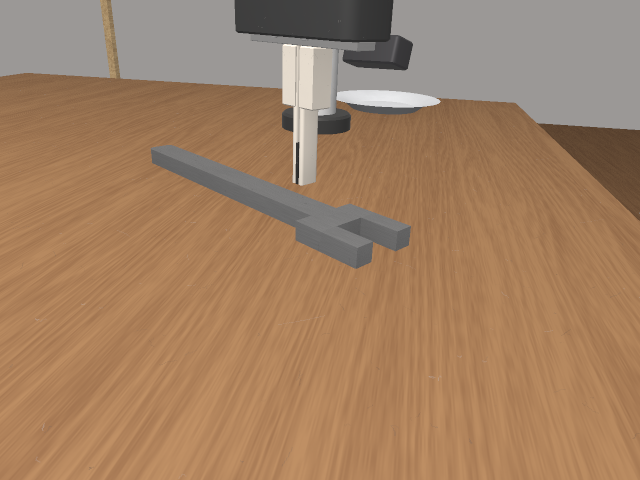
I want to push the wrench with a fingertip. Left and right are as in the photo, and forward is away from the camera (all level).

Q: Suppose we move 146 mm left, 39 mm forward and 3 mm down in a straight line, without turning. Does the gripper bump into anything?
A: Yes.
